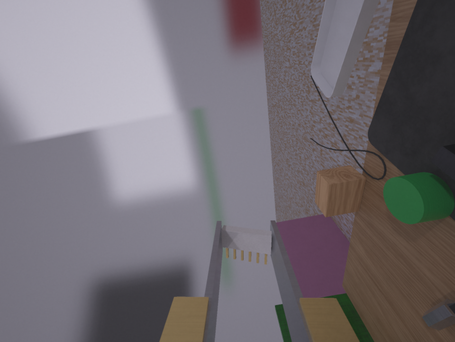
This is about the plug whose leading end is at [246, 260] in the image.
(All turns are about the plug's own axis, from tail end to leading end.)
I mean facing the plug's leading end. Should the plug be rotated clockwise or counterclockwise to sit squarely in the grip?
clockwise
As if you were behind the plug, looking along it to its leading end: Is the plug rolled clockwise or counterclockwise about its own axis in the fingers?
clockwise
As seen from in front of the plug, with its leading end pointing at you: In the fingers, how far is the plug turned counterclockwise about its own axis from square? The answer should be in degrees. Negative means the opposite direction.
12
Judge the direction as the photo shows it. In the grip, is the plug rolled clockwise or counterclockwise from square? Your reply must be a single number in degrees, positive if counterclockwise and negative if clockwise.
-12
